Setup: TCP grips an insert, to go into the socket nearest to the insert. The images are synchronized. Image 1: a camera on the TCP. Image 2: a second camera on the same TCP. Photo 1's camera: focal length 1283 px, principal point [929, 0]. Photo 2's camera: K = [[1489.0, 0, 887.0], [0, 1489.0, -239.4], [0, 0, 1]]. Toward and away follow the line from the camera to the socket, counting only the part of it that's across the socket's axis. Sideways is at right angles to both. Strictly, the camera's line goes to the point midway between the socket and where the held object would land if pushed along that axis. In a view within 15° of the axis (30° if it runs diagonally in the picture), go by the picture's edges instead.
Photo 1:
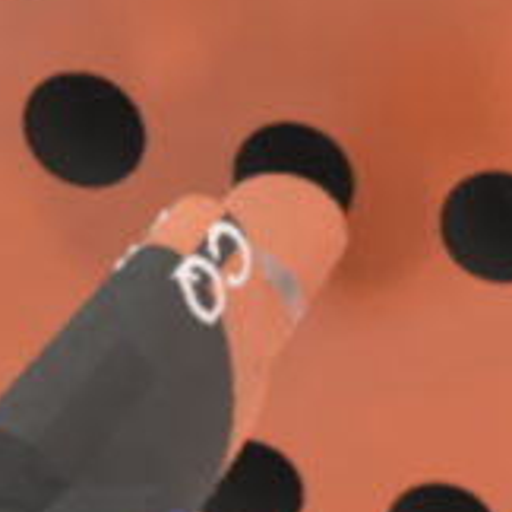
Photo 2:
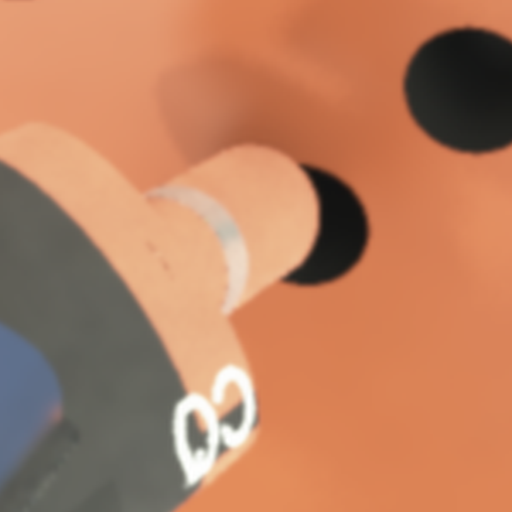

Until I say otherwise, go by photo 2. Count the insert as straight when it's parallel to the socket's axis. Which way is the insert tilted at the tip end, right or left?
Right
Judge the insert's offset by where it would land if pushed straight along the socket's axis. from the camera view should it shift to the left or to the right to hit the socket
to the right
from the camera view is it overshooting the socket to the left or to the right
to the left
